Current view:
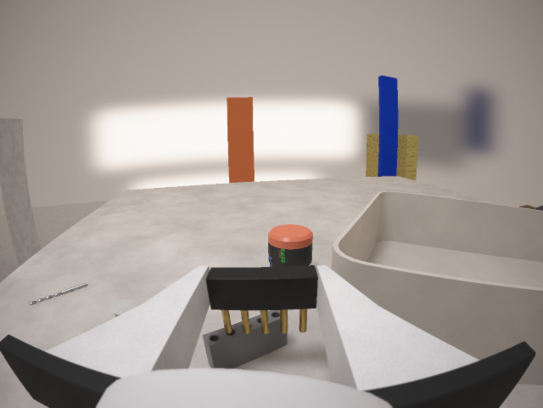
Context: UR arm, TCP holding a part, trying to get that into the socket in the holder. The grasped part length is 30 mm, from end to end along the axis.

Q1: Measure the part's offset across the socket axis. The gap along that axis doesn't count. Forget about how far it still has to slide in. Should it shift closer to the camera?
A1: No
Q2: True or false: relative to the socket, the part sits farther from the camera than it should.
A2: False
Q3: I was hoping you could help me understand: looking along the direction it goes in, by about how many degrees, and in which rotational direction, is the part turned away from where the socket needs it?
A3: 34° clockwise
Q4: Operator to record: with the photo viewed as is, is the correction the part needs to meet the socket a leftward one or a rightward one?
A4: Leftward
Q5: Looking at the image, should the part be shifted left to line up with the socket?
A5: Yes
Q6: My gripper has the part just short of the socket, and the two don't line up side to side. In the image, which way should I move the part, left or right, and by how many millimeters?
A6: Left, 8.1 mm
